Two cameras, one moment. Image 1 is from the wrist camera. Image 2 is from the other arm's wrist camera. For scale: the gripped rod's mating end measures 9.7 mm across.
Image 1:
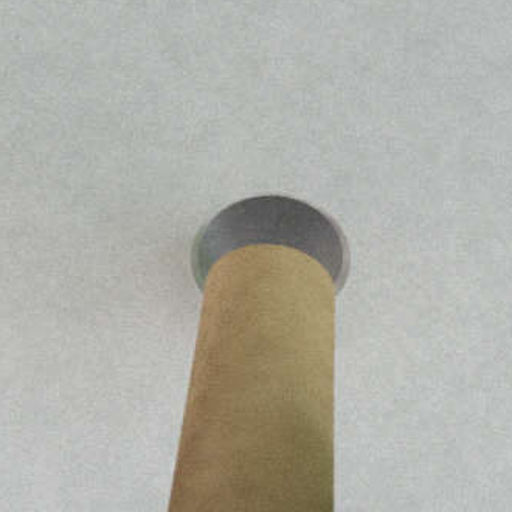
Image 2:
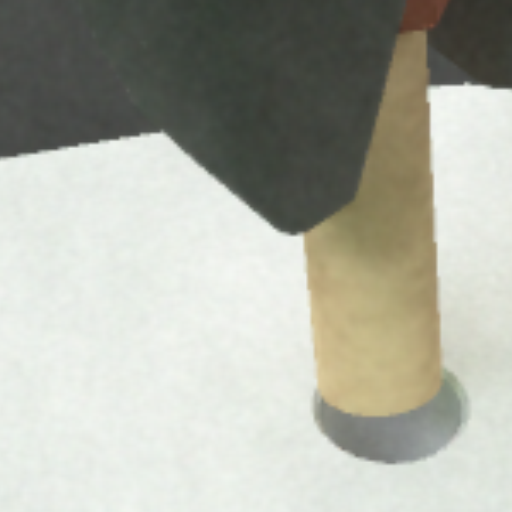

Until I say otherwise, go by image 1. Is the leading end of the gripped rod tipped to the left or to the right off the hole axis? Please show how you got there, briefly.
Leading end at (269, 290)
10 mm back along its center line: (260, 404)
If it were straight, that would be at (270, 386)
The difference has a component of 10.8 px to the left
At about 15.39 px/mm, that's 10.8 / 15.39 = 0.7 mm
Its tail end leans asin(0.7 / 10) = 4° that way, so its leading end points to the right
=> Right
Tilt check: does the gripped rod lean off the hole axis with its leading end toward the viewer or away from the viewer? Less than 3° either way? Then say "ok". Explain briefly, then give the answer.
Leading end at (269, 290)
10 mm back along its center line: (260, 404)
If it were straight, that would be at (270, 386)
The difference has a component of 20.7 px away from the viewer
At about 11.63 px/mm, that's 20.7 / 11.63 = 1.8 mm
Its tail end leans asin(1.8 / 10) = 10° that way, so its leading end points toward the viewer
=> Toward
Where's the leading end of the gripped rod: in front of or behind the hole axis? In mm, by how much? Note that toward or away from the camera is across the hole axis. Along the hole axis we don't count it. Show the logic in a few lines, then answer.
Image 1: leading end at (269, 290), hole at (270, 261)
Image 2: leading end at (379, 379), hole at (391, 406)
Let g be the gap along the axis, d the offset away from image 1's camera, and s the offset to the right in image 1
s ≈ 0.0 mm
In image 1 it looks 2.2 mm out along the axis: 0.58 g + 0.82 d = 2.2
In image 2 it looks -0.9 mm across the axis (right is positive): -0.77 d - 0.64 s = -0.9
Solving: g = 2.1 mm, d = 1.2 mm
=> Behind, 1.2 mm
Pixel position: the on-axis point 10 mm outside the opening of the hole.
(271, 350)
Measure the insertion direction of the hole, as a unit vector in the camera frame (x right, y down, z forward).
[0.06, -0.44, 0.90]
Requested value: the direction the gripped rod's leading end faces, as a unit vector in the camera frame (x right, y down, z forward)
[0.12, -0.59, 0.80]
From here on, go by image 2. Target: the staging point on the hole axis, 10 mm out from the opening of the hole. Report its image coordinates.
(395, 310)
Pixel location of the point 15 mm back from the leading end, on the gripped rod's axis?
(367, 209)
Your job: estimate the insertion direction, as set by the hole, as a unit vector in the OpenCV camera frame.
[-0.03, 0.69, 0.72]
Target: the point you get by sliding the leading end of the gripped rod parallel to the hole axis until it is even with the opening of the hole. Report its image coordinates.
(379, 397)
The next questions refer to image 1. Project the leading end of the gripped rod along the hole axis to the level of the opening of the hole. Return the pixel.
(269, 275)
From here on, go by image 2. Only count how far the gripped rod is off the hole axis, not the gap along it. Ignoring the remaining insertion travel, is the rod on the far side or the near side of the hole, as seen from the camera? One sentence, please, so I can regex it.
It is on the far side.
